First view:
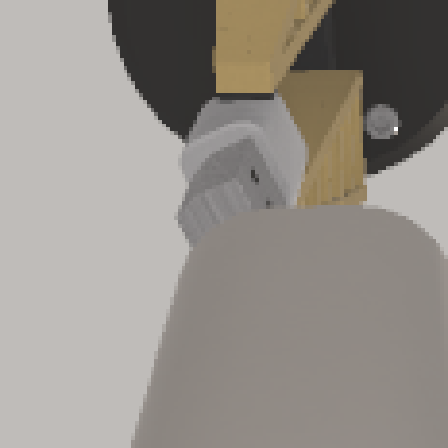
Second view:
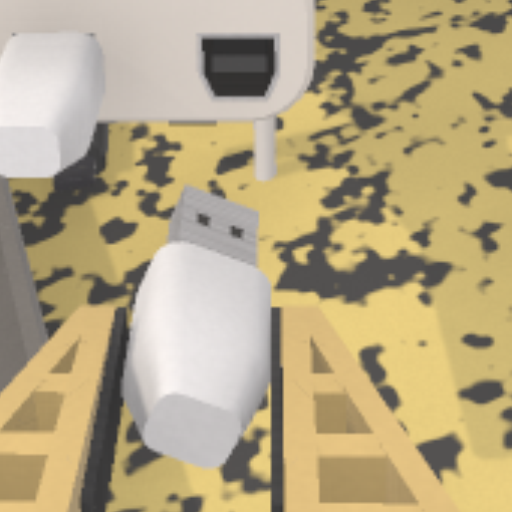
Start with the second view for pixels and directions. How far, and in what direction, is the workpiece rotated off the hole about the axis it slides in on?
24 degrees clockwise

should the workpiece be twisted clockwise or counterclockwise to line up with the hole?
counterclockwise

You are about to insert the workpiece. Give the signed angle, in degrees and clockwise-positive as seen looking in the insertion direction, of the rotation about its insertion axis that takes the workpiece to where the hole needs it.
-24°

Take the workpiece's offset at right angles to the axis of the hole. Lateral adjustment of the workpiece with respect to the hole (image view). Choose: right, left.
Right

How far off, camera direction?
6.8 mm too far from the camera.

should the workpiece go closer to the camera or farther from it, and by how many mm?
closer to the camera, 6.8 mm

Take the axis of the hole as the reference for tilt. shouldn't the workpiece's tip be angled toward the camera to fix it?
yes

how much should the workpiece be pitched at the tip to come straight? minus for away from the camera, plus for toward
+3°
